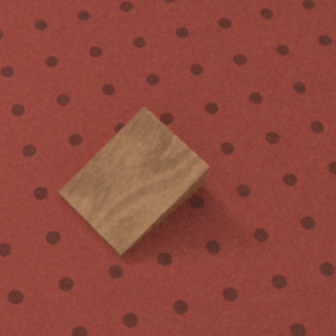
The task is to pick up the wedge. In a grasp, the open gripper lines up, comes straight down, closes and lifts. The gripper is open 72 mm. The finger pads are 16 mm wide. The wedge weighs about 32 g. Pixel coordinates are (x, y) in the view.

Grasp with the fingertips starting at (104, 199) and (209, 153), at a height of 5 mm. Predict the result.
A finger hits the wedge on the way in.
